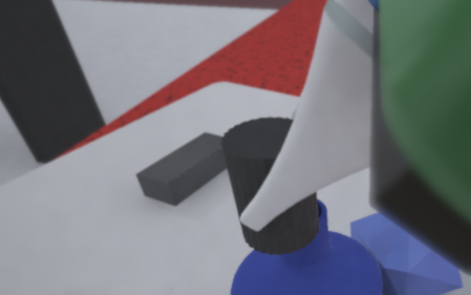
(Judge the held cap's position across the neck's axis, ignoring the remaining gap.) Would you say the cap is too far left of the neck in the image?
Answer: Yes
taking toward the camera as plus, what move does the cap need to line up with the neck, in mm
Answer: -8 mm
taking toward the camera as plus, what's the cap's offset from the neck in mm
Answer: +8 mm
